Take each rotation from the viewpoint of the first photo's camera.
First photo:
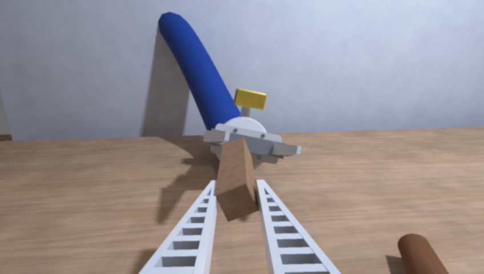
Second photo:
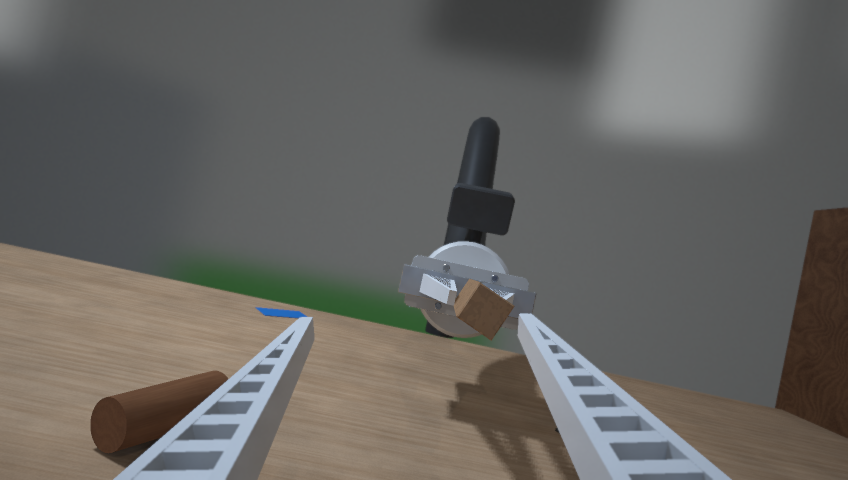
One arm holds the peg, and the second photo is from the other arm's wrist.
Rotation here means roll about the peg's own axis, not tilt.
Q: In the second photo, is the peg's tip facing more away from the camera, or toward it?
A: toward

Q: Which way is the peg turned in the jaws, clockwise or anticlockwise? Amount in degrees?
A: 22° anticlockwise

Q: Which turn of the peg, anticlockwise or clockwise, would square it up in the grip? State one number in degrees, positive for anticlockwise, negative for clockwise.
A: -22
